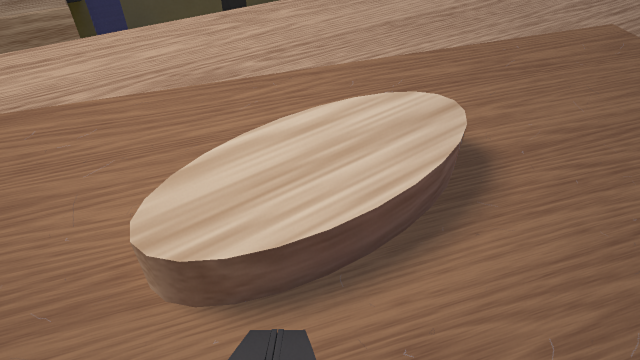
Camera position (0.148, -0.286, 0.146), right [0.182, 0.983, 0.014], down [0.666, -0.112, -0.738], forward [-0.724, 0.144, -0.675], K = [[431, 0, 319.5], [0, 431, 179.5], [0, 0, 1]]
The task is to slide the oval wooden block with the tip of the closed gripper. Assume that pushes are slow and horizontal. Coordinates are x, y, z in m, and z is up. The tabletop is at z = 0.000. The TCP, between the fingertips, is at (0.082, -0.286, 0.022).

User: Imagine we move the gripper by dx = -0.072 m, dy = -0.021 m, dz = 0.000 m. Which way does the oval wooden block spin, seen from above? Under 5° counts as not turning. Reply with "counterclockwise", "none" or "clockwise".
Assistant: clockwise

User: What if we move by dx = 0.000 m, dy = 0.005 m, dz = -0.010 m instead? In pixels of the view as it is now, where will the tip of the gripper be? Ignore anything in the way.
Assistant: (296, 349)

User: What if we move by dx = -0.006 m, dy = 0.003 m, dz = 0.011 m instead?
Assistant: (285, 299)

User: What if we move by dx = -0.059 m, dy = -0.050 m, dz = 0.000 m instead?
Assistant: (132, 215)

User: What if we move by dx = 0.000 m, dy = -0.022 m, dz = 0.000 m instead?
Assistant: (203, 350)
